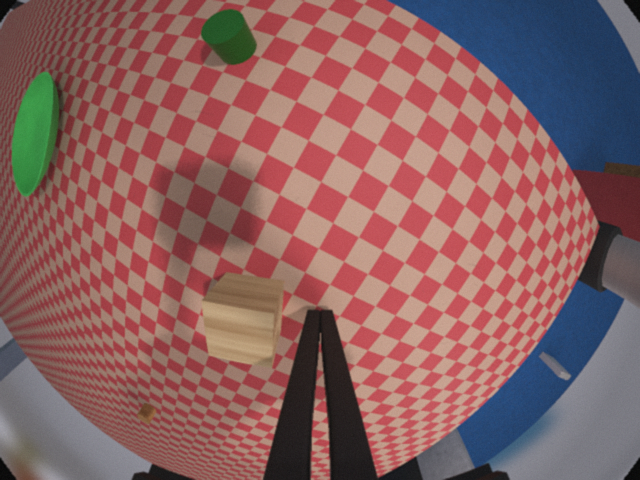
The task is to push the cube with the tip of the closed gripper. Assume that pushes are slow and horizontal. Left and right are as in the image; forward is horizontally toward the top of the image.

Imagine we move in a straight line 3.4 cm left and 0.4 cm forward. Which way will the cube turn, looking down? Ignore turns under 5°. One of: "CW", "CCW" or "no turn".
no turn

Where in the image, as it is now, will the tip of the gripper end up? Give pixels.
(269, 311)

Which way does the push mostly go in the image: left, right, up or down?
left

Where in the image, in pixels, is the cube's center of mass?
(246, 318)
